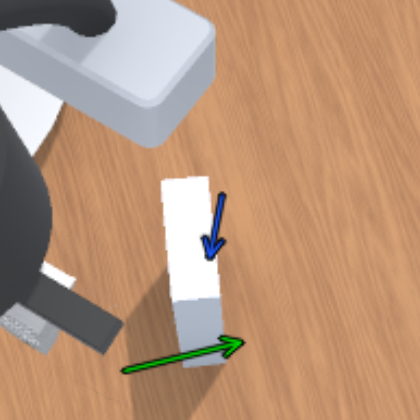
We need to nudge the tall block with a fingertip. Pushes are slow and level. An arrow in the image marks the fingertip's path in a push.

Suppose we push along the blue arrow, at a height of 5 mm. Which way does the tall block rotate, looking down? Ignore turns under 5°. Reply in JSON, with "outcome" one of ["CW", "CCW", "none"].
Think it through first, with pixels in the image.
The push goes from (222, 195) to (209, 256).
In the image, it goes mostly down.
The center of mass is at (194, 275). Projected to the push's height, it's at (198, 306).
The push's line passes through the center of mass.
Pushing down, through the center of mass, slides it with almost no turn.
Answer: {"outcome": "none"}
